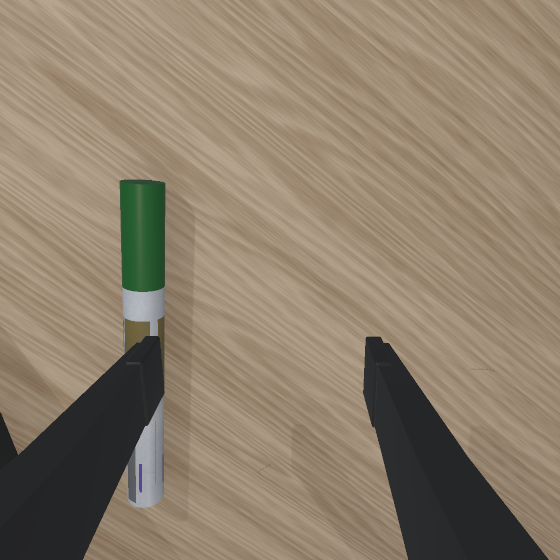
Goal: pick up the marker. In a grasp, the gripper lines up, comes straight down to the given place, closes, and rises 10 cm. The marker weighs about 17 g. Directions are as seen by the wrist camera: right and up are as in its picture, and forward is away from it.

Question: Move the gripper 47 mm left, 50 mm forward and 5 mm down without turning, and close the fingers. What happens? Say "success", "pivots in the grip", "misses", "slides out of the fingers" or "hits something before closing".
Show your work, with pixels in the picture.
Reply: Open fingertips: [81, 354] and [230, 355]
Their height above the table: 5 mm
Way in: clear.
The fingers overlap it by 11 mm from their tips.
Width at the pads: 16 mm
Once gripped, the pads press on it head-on.
Weight: about 17 g
Center of mass: [144, 353], 2 mm horizontally from the middle of where it's gripped
The pads can hold that.
Answer: success

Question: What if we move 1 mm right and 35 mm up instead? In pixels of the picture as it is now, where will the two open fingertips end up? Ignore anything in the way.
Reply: [165, 253] and [367, 252]

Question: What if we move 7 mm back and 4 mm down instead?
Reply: [156, 381] and [368, 382]
